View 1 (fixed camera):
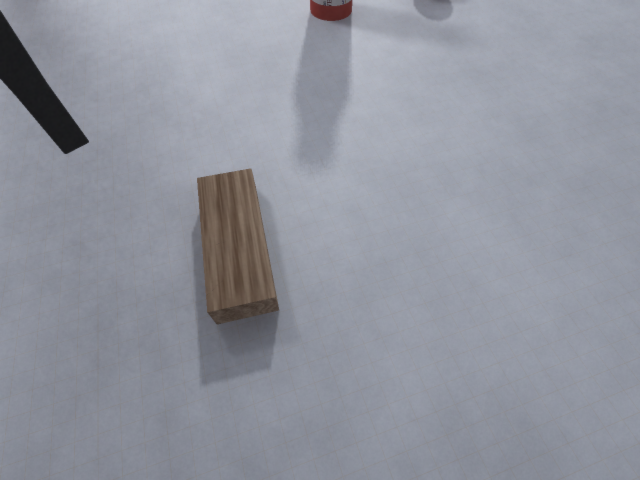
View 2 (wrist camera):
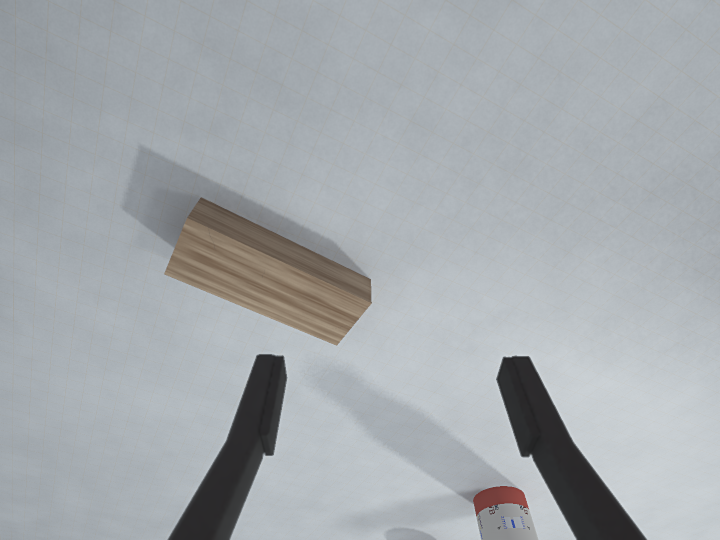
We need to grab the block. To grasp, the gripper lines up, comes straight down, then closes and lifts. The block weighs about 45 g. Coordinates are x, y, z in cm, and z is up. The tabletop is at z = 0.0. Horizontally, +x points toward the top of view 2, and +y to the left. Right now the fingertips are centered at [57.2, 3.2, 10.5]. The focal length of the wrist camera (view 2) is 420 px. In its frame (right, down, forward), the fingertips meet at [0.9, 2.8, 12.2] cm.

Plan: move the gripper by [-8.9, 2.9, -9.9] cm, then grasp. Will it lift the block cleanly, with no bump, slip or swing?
No.

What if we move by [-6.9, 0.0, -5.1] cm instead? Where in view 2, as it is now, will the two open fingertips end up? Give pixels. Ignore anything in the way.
[315, 379] and [443, 380]
